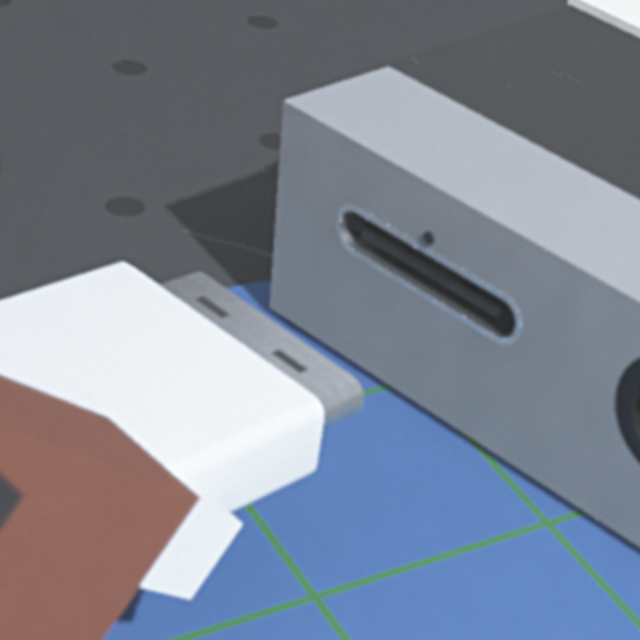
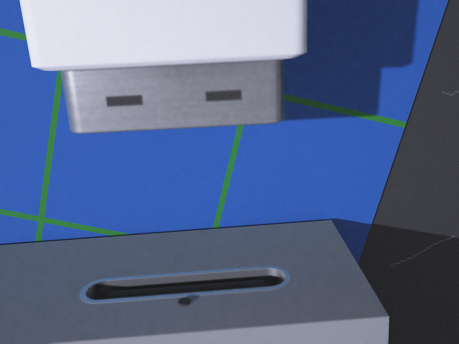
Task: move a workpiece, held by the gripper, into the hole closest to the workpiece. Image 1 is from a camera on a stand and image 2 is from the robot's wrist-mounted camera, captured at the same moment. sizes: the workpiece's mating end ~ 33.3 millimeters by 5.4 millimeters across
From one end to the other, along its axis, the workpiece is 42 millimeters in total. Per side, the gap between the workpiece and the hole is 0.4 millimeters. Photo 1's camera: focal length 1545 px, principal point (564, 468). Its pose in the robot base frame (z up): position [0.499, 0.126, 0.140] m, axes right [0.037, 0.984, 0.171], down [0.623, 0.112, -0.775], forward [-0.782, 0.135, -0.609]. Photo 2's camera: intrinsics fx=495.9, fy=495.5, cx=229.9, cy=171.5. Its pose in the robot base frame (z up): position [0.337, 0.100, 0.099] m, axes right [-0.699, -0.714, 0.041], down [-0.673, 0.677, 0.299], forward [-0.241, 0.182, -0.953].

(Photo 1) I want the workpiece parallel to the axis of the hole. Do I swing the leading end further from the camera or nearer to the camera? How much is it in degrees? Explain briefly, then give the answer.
Leading end at (275, 340)
20 mm back along its center line: (153, 389)
If it were straight, that would be at (154, 396)
The difference has a component of 1.8 px nearer to the camera
At about 4.34 px/mm, that's 1.8 / 4.34 = 0.4 mm
Its tail end leans asin(0.4 / 20) = 1° that way, so its leading end points further from the camera
Answer: Nearer, 1 deg
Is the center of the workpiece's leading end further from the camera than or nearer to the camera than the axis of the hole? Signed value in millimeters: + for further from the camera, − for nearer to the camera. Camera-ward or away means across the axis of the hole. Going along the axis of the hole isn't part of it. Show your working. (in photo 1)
Photo 1: leading end at (275, 340), hole at (425, 273)
Photo 2: leading end at (178, 124), hole at (186, 283)
Let g be the gap along the axis, d the offset away from photo 1's camera, and s the offset downward in photo 1
s ≈ -0.2 mm
In photo 1 it looks 21.5 mm out along the axis: 0.74 g + 0.67 d = 21.5
In photo 2 it looks 1.3 mm across the axis (right is positive): 0.78 d - 0.63 s = 1.3
Solving: g = 27.7 mm, d = 1.5 mm
Answer: 1.5
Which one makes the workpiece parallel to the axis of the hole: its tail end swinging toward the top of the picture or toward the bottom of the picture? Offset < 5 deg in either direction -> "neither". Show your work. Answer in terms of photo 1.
Leading end at (275, 340)
20 mm back along its center line: (153, 389)
If it were straight, that would be at (154, 396)
The difference has a component of 7.2 px toward the top of the picture
At about 8.29 px/mm, that's 7.2 / 8.29 = 0.9 mm
Its tail end leans asin(0.9 / 20) = 3° that way, so its leading end points toward the bottom of the picture
Answer: neither
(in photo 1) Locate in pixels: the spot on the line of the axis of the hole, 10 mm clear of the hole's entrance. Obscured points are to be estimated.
(376, 295)
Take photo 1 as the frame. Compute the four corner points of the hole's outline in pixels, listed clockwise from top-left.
(343, 204), (517, 307), (510, 344), (339, 241)
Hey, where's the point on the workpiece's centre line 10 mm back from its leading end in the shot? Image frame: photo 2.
(172, 59)
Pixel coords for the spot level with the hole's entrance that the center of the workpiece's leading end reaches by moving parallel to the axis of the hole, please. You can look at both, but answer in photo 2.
(193, 280)
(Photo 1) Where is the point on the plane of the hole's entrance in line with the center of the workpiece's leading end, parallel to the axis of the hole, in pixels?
(418, 274)
